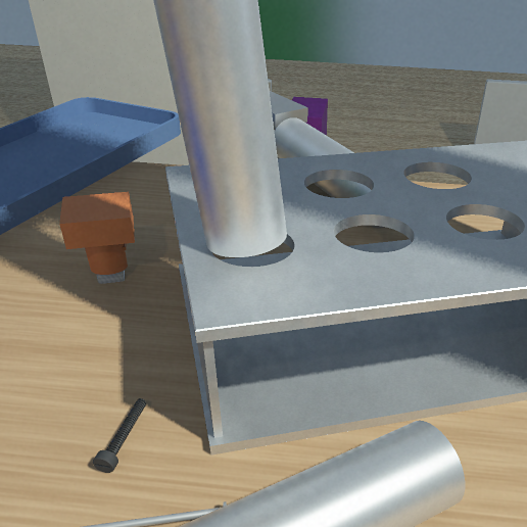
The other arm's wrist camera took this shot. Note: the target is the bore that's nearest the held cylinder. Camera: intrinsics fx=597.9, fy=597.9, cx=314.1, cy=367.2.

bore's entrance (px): x=252, y=245
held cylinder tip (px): x=246, y=238
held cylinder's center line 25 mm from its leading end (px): x=234, y=168
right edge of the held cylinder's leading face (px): x=286, y=232
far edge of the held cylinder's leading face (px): x=246, y=221
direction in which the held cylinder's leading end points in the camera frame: [0.09, 0.78, 0.62]
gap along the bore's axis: 2 mm
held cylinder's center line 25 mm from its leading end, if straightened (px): x=243, y=169
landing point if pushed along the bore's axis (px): x=247, y=243

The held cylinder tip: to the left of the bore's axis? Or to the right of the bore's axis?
left

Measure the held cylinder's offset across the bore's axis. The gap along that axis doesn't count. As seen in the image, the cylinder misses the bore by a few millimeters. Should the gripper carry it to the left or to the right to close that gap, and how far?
To the right, 2 mm

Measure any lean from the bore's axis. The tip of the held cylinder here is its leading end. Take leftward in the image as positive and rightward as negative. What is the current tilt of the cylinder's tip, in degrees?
-6°

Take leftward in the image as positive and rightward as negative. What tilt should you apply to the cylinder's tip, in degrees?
6°

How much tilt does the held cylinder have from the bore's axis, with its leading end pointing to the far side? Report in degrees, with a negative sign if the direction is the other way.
-2

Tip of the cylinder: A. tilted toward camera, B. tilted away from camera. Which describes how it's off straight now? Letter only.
A
